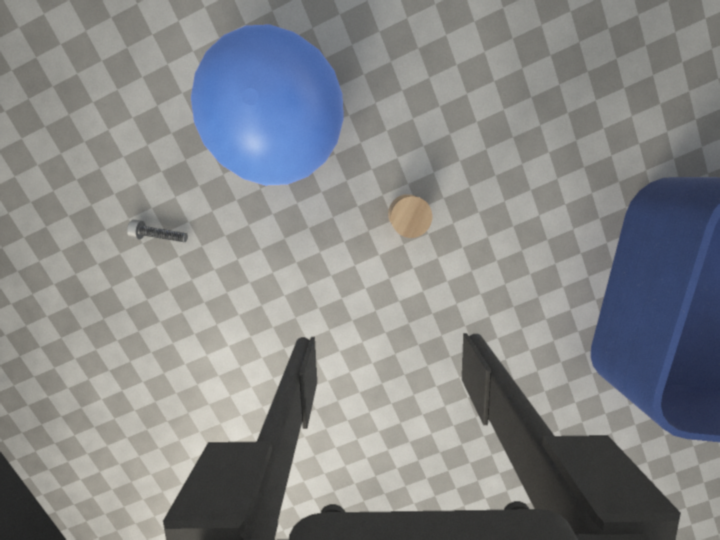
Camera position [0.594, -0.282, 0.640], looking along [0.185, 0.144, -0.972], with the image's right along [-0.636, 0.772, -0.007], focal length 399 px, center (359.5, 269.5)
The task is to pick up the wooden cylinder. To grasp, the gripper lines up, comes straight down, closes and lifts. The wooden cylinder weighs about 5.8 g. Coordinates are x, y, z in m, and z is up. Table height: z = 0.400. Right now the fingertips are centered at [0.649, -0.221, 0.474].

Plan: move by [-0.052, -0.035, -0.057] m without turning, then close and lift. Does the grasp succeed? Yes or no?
Yes

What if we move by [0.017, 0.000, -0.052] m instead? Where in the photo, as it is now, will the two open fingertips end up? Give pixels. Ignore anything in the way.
[308, 340] and [420, 337]

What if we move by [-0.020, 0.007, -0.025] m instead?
[357, 318] and [487, 316]

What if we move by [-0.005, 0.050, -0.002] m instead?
[405, 412] and [545, 409]

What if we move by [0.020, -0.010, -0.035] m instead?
[286, 345] and [407, 343]
